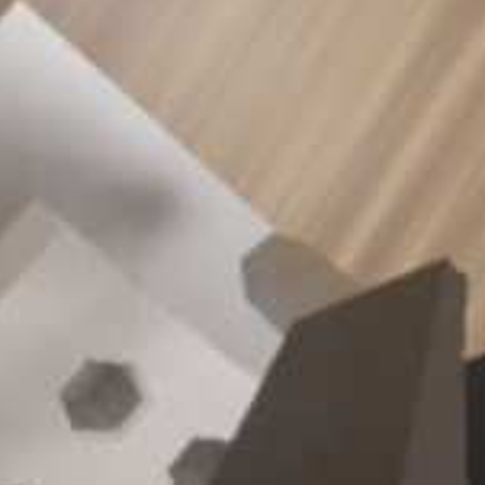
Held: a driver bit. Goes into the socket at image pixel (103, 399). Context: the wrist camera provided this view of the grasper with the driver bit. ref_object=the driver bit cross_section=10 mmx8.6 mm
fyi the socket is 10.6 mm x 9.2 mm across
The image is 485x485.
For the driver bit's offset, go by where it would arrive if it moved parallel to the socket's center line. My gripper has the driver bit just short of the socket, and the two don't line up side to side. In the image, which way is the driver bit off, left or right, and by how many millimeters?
Right, 19.9 mm

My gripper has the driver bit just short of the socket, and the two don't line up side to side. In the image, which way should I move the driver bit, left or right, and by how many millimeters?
Left, 19.9 mm

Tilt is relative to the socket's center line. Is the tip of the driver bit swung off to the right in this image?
Yes.

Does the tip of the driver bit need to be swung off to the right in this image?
No.

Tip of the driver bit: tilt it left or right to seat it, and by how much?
Left by 3°

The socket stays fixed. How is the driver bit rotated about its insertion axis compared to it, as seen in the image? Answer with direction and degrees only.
clockwise 9 degrees

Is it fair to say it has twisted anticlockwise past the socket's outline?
No

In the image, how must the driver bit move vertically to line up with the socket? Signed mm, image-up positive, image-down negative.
-16.2 mm

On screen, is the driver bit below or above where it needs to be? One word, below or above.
above
